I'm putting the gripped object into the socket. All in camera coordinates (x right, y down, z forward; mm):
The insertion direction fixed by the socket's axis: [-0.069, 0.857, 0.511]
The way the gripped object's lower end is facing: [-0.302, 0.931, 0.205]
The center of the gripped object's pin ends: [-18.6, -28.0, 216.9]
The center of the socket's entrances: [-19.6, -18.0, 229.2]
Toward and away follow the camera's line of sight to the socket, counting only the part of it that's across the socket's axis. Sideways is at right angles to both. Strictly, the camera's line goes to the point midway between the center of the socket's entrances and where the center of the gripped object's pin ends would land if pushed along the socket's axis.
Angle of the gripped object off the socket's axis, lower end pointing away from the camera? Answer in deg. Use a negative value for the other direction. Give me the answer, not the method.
-17.2

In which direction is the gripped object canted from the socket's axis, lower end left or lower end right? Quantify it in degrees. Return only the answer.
14.9 degrees left

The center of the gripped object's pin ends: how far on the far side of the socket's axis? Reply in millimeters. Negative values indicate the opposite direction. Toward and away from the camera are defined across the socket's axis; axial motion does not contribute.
-5.4

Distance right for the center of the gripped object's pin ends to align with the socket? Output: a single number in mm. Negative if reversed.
0.4
